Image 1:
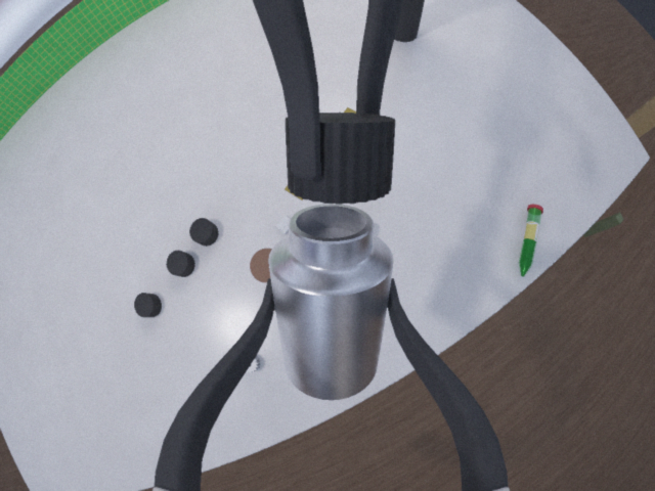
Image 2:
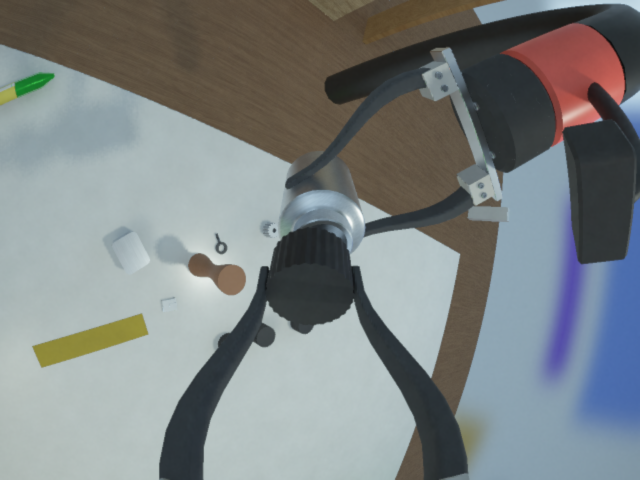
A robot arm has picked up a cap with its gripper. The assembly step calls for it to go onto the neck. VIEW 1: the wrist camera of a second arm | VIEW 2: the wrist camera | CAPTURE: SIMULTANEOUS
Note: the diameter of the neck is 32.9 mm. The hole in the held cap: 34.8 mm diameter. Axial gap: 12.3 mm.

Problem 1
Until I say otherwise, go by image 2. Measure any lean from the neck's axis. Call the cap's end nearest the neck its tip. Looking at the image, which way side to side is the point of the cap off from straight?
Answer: Right
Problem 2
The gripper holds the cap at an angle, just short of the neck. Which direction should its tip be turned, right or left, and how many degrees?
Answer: Left, 2.1 degrees
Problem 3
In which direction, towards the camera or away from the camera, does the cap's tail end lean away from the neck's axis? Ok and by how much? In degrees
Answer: Away, 1.2°
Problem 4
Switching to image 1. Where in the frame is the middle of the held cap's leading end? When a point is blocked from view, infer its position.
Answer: [339, 185]
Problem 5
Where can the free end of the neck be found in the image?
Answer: [331, 220]
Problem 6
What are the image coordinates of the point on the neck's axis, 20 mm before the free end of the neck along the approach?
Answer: [331, 170]
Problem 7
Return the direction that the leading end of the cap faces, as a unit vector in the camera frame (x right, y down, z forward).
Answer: [0.00, 0.88, 0.48]
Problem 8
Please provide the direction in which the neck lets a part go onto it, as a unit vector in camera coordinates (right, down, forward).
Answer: [0.00, 0.86, 0.51]
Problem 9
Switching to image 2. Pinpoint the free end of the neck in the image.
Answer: [322, 245]
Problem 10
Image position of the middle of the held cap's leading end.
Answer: [311, 259]
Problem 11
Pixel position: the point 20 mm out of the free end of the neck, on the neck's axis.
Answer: [324, 269]
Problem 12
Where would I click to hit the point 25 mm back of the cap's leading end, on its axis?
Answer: [309, 295]
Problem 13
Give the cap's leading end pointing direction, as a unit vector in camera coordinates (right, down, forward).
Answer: [0.00, -0.57, 0.82]
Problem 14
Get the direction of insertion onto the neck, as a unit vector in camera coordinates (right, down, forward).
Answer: [-0.04, -0.55, 0.83]
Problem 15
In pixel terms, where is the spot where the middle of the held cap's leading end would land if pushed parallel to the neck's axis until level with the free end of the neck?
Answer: [311, 245]
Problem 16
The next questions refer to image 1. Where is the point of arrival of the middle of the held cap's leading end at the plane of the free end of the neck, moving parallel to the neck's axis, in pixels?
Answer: [339, 214]
